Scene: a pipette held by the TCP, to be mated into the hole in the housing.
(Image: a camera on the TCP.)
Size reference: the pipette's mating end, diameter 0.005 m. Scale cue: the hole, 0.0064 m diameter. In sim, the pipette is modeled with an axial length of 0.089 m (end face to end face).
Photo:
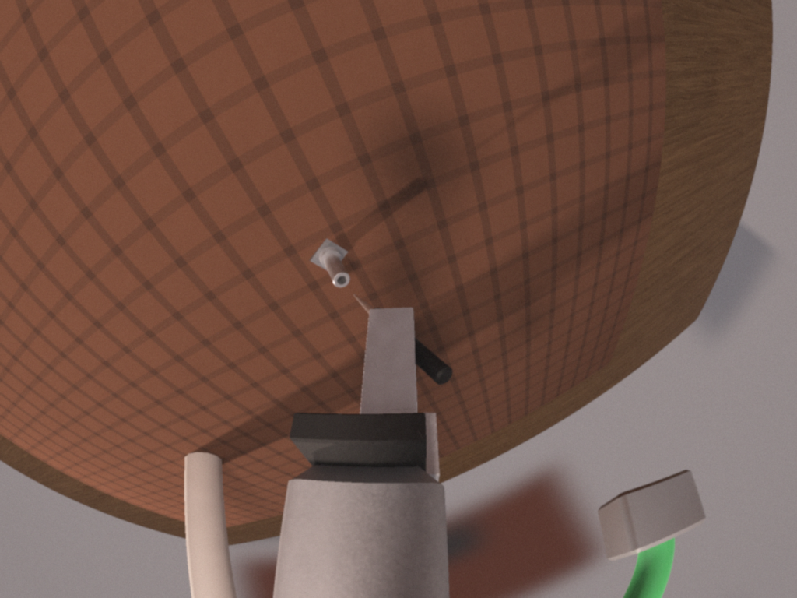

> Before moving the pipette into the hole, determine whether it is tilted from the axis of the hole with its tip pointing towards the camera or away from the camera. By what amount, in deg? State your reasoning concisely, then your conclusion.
If it were straight, the pipette would be seen about 37° from end-on
It's seen about 32° from end-on
Its rear end leans 37 - 32 = 5° towards the camera, so its tip points away from the camera
=> away, 5°
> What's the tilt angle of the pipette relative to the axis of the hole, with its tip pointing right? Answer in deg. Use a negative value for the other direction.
-10
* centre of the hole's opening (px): (341, 280)
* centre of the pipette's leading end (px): (354, 294)
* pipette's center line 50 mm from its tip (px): (395, 332)
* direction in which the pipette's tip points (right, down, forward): [-0.50, -0.37, 0.78]
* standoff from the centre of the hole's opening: 17.3 mm
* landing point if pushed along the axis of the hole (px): (346, 280)
